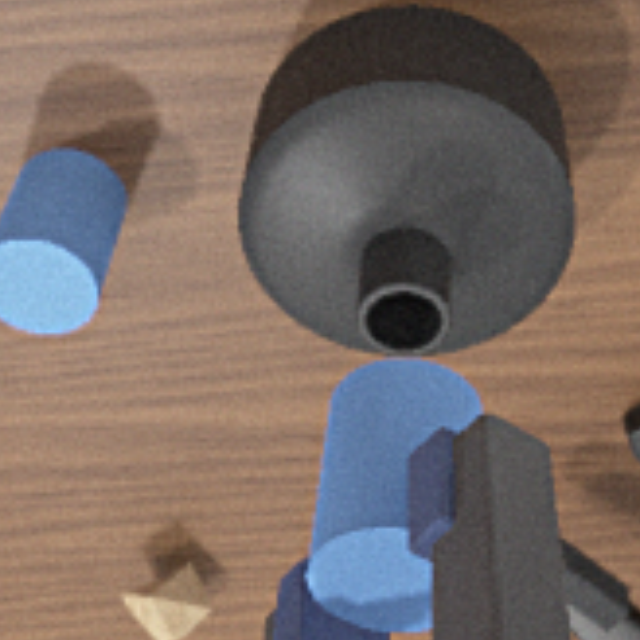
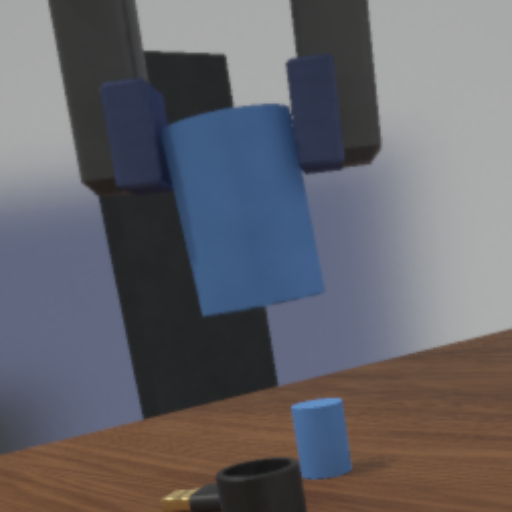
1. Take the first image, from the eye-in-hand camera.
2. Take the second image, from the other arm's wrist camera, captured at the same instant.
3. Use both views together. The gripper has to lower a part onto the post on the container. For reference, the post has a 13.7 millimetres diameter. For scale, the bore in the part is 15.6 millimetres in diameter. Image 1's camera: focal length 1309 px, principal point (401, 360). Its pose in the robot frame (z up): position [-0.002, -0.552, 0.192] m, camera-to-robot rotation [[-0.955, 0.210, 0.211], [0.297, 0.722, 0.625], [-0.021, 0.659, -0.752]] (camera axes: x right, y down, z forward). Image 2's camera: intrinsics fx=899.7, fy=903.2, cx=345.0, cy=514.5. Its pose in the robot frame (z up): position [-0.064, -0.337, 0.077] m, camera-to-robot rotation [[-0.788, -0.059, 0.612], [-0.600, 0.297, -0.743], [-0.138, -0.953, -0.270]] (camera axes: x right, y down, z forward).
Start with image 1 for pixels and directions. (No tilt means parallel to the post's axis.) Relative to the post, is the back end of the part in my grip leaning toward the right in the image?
No
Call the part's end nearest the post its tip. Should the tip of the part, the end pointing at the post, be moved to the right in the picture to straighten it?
No
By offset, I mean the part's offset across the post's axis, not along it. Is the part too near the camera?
Yes
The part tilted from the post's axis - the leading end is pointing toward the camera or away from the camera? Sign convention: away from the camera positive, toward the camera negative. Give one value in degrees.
-2.4
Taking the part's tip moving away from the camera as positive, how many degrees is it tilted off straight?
-2.4°
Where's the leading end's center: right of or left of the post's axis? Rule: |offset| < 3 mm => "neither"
neither
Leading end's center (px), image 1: (406, 411)
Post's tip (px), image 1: (403, 321)
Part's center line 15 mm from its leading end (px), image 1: (399, 501)
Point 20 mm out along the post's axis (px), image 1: (400, 417)
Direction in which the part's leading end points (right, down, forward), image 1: [0.06, -0.69, 0.72]
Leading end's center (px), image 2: (264, 304)
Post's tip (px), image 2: (257, 467)
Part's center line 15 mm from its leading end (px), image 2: (243, 204)
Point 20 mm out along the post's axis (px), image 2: (235, 341)
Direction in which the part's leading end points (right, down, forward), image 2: [0.19, 0.95, 0.26]
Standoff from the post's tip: 0.025 m
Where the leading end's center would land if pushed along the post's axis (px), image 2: (289, 459)
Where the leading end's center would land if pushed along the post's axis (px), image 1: (409, 291)
